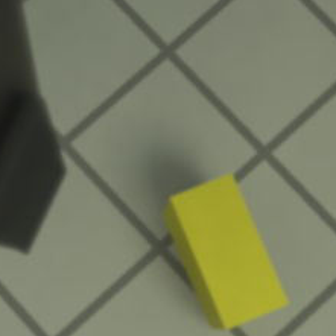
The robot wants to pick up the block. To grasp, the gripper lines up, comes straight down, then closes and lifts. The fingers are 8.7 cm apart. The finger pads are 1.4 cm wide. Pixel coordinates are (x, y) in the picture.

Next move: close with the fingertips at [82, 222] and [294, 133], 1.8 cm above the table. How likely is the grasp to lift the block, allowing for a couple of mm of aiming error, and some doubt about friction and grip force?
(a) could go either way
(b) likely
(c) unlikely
a
